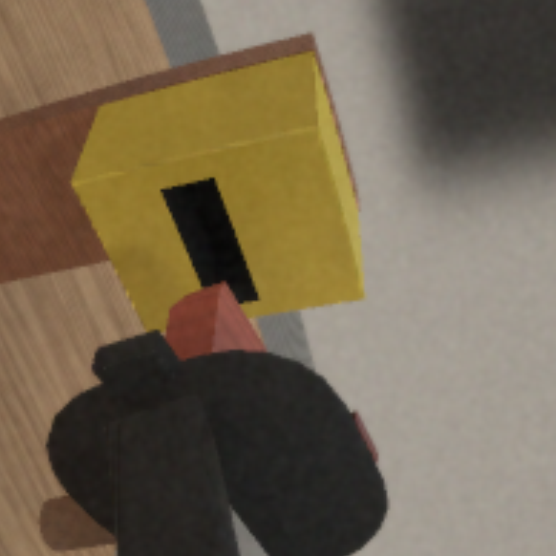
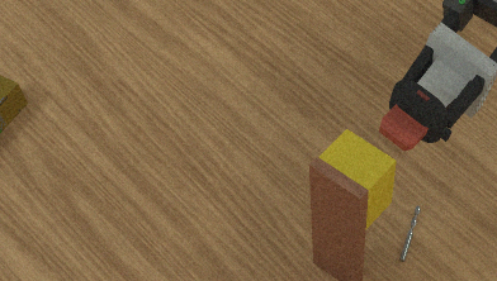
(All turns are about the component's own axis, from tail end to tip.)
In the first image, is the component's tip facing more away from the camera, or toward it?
away
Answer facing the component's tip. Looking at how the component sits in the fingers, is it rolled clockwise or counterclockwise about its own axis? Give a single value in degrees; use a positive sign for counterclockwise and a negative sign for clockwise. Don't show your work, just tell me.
-9
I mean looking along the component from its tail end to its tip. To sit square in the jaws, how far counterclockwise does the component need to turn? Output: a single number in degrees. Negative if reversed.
-9
